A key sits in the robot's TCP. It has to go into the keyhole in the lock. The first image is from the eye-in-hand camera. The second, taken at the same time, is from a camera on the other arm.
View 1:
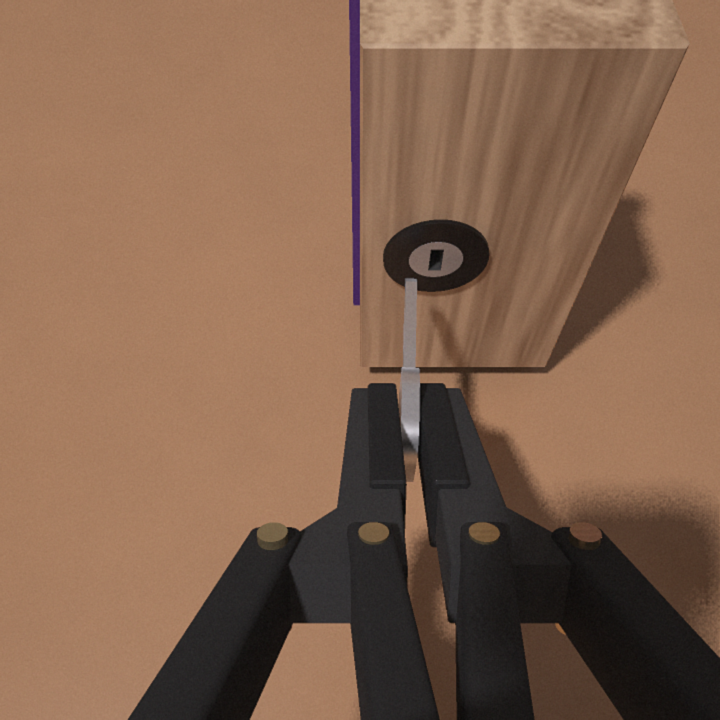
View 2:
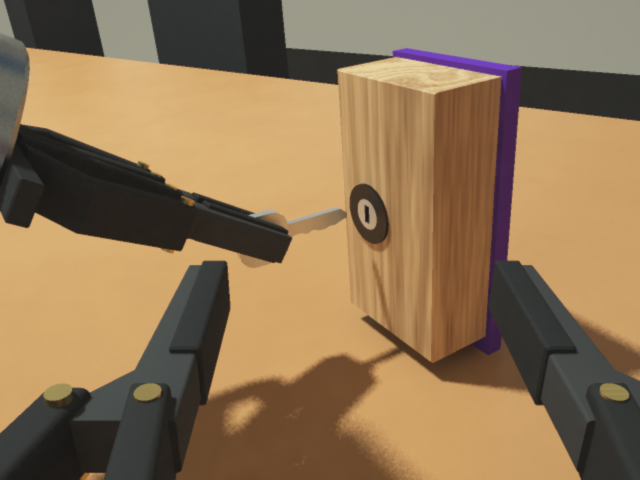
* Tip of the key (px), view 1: [410, 281]
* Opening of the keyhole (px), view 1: [435, 259]
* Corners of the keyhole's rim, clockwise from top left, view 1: [430, 249], [444, 249], [440, 270], [427, 270]
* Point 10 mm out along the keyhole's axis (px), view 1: [438, 291]
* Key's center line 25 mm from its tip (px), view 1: [408, 368]
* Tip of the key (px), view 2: [345, 214]
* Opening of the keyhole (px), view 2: [367, 214]
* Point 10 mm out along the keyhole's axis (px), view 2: [347, 221]
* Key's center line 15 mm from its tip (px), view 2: [314, 223]
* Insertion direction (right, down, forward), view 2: [0.84, -0.30, 0.45]
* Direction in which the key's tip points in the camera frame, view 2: [0.87, -0.28, 0.41]
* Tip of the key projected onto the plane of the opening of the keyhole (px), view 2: [358, 209]
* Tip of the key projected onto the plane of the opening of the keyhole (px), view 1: [409, 259]
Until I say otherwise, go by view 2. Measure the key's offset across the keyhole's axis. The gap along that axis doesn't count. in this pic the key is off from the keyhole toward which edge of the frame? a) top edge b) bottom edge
a
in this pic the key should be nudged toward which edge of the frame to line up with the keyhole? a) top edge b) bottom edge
b
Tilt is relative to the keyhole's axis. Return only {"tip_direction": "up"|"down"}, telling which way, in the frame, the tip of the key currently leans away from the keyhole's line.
{"tip_direction": "down"}
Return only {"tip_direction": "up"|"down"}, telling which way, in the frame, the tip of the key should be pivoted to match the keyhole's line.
{"tip_direction": "up"}
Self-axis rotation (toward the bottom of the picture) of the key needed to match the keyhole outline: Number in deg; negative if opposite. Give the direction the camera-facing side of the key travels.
0.0
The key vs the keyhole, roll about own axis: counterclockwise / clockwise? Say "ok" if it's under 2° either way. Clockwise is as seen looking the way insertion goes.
ok
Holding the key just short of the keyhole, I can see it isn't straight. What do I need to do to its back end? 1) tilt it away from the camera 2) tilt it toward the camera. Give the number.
2
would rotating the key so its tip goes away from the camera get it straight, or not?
yes
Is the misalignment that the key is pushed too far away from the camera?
Yes
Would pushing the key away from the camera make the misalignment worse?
Yes
